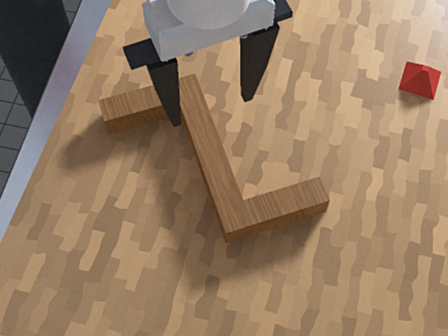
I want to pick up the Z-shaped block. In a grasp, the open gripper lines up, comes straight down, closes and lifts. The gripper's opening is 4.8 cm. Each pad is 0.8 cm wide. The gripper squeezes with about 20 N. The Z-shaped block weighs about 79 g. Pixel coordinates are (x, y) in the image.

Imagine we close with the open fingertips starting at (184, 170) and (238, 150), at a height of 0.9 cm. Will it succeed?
Yes
